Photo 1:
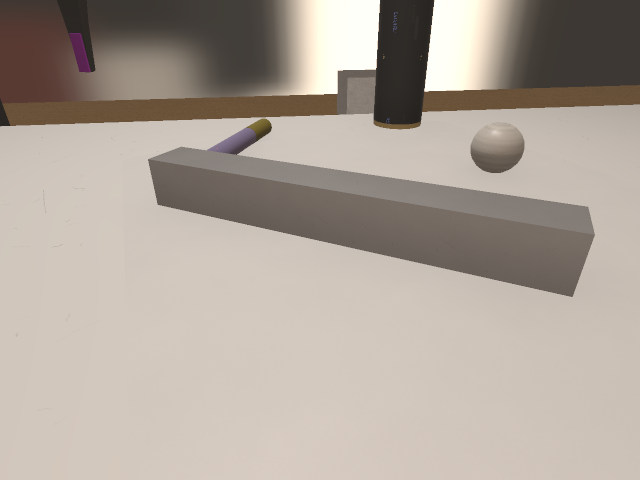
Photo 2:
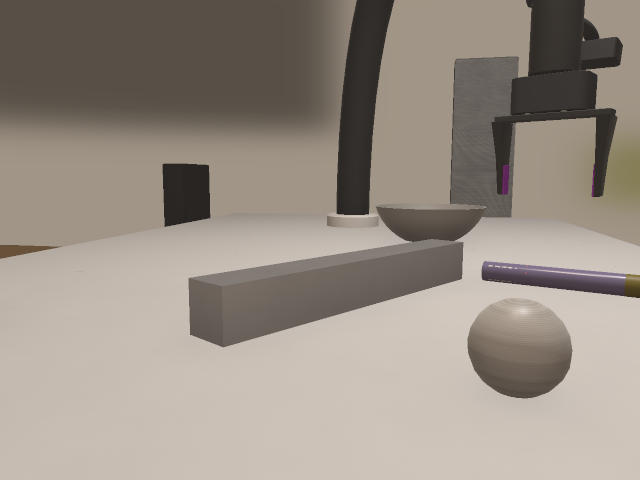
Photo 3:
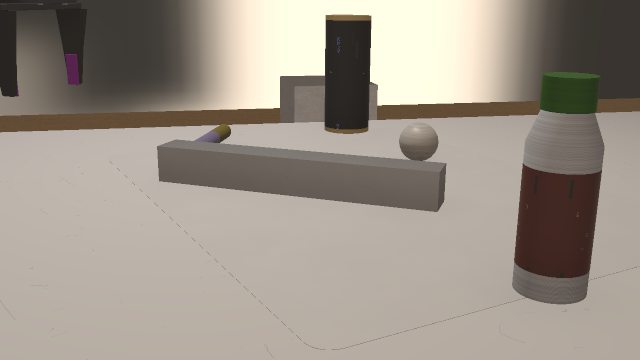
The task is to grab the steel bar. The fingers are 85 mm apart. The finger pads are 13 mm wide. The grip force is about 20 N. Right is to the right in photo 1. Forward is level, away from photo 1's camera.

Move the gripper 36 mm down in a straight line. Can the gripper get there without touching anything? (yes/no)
yes
